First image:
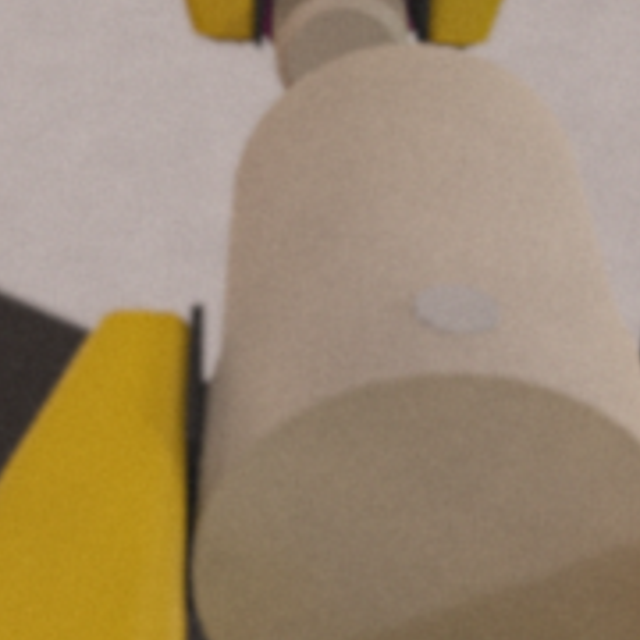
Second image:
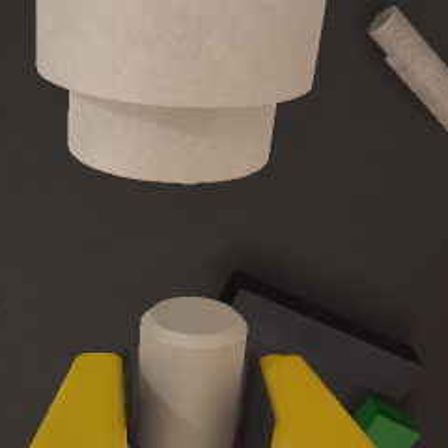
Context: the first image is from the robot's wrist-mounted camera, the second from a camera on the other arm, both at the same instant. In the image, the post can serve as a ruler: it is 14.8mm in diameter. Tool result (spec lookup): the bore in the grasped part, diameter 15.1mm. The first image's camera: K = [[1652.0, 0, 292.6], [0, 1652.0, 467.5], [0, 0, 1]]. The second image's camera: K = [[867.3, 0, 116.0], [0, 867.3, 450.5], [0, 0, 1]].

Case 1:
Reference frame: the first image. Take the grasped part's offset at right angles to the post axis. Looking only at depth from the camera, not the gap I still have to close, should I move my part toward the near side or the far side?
Toward the near side.

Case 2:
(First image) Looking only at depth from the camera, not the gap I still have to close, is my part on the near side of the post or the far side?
It's on the far side.

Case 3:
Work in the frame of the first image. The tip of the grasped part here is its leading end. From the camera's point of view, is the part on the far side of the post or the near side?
The far side

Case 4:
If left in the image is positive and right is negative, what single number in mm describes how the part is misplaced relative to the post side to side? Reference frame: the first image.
-4.8 mm

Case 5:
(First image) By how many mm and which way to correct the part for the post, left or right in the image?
4.8 mm left

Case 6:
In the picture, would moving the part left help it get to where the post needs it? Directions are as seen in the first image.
Yes
